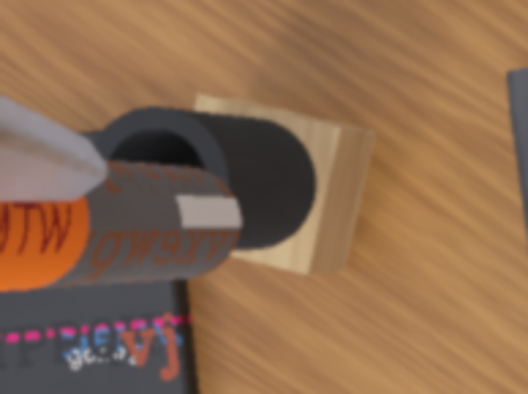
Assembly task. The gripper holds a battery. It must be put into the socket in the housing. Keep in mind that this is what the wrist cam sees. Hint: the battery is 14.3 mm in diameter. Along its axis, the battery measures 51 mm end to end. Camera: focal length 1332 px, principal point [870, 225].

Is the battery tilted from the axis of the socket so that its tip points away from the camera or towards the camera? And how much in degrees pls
Away, 1 degree
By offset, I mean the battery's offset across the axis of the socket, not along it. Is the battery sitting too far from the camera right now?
No
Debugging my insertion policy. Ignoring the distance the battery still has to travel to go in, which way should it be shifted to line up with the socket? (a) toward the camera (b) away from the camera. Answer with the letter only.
b
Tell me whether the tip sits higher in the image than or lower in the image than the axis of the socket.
Lower
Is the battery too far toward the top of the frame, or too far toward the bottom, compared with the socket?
Too far toward the bottom
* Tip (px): [188, 222]
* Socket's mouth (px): [155, 181]
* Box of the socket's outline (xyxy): [104, 128, 206, 234]
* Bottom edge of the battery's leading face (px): [188, 278]
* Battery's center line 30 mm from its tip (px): [30, 221]
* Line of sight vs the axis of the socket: 32 degrees
